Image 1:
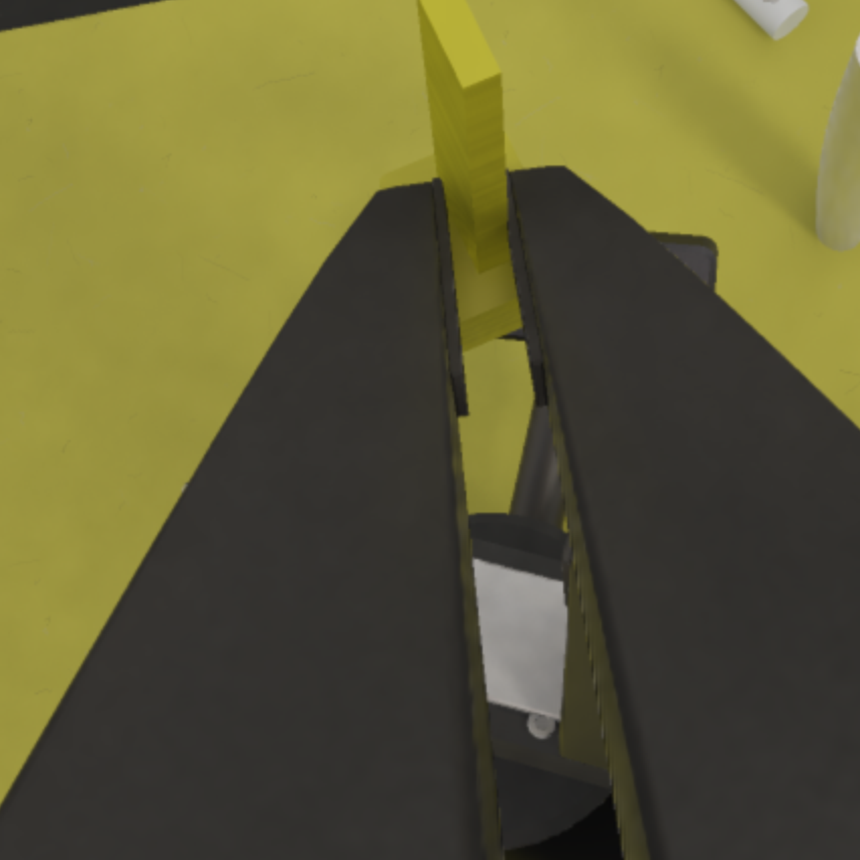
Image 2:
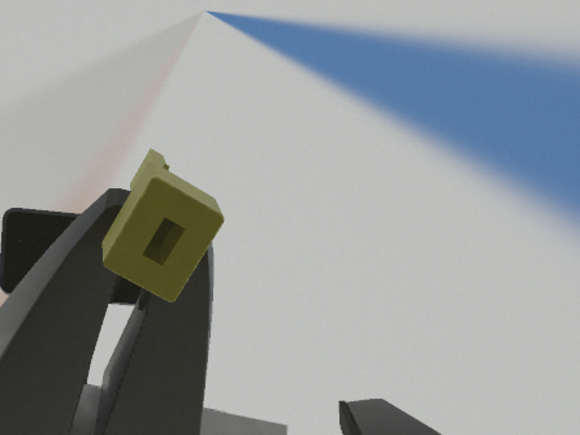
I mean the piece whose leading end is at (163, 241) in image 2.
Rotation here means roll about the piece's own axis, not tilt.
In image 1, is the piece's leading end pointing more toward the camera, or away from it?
Away
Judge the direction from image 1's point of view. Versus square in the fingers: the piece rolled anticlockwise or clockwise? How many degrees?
Anticlockwise, 17 degrees
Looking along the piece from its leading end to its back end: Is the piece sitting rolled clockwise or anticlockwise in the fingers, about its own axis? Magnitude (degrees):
Clockwise, 17 degrees
